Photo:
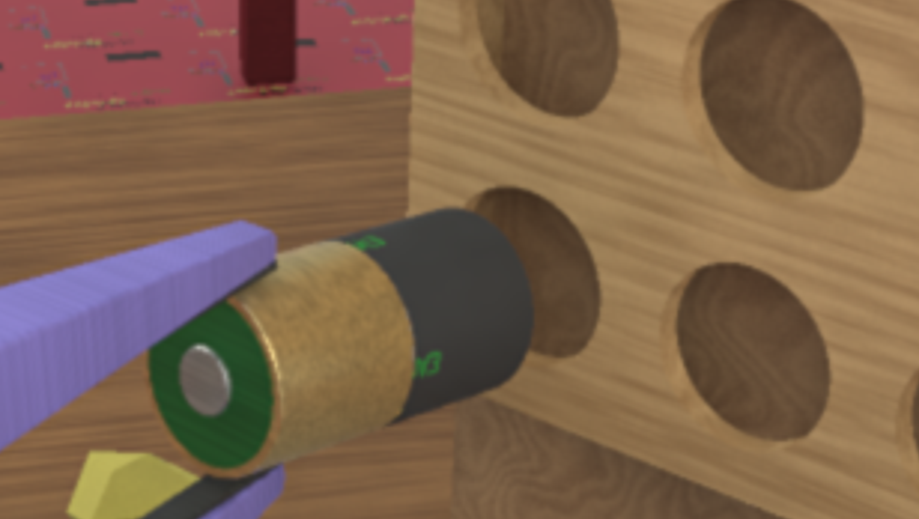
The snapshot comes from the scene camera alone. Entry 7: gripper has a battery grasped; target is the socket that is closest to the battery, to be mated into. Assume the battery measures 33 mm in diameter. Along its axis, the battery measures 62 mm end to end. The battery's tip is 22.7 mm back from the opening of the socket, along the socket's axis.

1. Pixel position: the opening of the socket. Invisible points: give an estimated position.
(523, 277)

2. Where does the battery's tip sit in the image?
(463, 300)

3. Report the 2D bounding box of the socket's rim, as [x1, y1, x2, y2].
[448, 186, 600, 367]

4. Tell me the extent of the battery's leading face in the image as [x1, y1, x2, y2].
[395, 207, 535, 392]

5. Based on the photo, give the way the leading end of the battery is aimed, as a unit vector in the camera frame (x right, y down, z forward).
[0.73, -0.29, 0.62]

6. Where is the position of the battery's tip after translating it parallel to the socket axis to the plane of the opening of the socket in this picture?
(542, 258)

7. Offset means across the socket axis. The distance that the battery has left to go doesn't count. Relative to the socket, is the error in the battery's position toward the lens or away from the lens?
Toward the lens

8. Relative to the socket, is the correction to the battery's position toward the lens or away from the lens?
Away from the lens

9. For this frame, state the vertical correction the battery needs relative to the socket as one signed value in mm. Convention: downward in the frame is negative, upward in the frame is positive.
-1.5 mm

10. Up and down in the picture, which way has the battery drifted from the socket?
Up

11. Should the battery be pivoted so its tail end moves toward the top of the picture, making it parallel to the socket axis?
no

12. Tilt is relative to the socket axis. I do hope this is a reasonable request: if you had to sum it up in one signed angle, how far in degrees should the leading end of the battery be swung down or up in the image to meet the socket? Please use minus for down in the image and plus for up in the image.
+8°

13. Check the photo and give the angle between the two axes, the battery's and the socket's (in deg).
8°
